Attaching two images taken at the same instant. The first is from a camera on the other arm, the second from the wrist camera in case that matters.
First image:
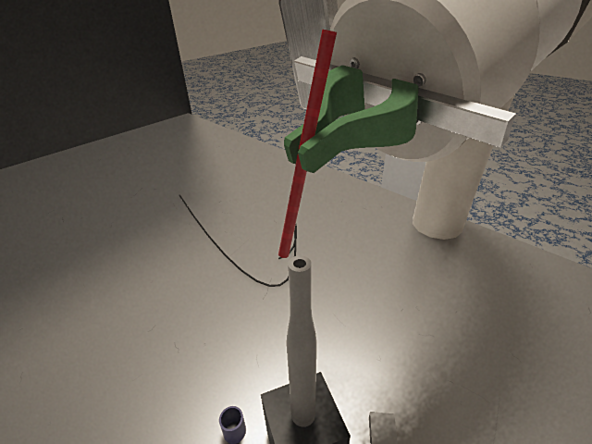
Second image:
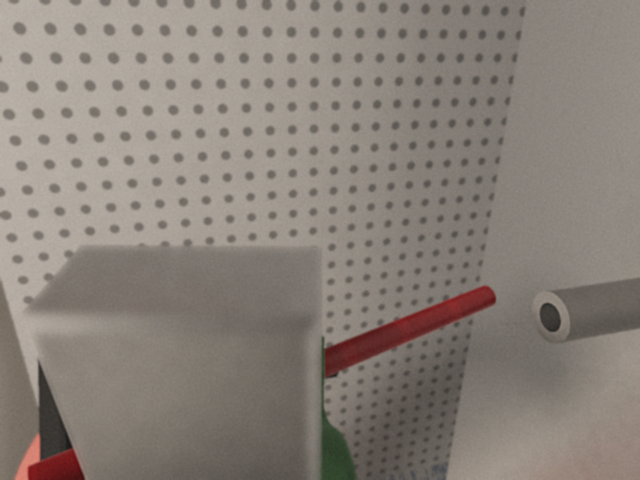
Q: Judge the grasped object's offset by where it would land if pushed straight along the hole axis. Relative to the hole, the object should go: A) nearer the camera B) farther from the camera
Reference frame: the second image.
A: A
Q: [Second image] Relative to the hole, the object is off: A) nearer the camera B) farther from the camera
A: B
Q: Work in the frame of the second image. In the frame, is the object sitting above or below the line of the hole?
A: Above
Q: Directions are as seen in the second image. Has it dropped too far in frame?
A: No
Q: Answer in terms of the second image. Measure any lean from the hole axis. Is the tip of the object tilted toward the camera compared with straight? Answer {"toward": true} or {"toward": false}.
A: {"toward": false}
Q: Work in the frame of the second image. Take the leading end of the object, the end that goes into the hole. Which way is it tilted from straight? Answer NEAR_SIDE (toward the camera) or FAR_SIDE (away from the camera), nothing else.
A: FAR_SIDE
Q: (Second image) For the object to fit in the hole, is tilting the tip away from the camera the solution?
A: No
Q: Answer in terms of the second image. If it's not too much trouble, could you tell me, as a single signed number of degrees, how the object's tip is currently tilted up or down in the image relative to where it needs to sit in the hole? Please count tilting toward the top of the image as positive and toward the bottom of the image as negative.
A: +11°
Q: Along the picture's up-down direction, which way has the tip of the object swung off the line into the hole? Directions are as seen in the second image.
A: Upward
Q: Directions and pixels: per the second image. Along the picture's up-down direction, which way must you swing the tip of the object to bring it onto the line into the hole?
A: Downward
